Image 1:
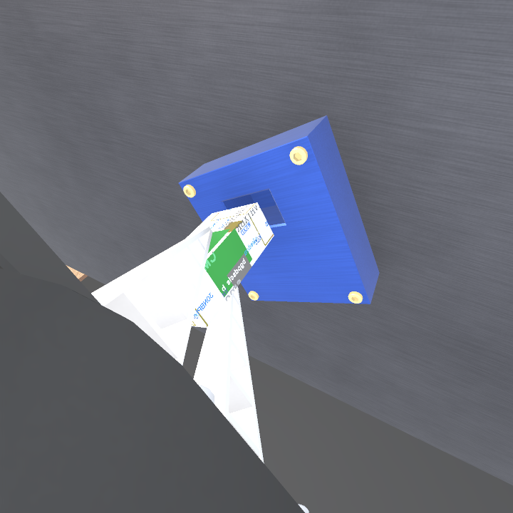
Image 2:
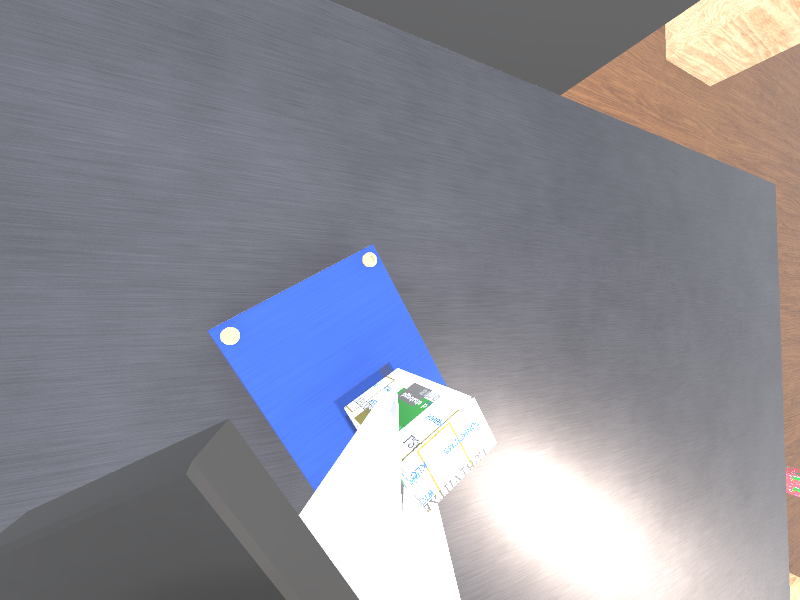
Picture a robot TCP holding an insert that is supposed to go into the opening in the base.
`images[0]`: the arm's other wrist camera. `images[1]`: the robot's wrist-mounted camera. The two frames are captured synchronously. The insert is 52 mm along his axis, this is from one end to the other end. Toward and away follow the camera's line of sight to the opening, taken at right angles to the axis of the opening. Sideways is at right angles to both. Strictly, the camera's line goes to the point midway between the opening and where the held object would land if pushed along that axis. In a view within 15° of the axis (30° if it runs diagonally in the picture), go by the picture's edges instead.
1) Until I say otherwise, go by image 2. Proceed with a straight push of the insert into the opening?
Yes. It's lined up and straight, so slide it straight in.
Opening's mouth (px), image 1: x=252, y=212
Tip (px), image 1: x=241, y=224
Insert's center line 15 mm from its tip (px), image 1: x=224, y=243
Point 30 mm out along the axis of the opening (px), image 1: x=218, y=251
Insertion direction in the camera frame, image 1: [0.46, -0.62, 0.64]
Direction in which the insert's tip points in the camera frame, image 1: [0.46, -0.62, 0.64]
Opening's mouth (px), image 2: x=372, y=397
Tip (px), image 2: x=381, y=403
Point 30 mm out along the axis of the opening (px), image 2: x=401, y=418
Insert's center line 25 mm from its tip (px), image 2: x=408, y=421
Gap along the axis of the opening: 10 mm
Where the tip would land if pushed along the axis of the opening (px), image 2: x=373, y=397
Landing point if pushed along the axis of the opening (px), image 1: x=251, y=212
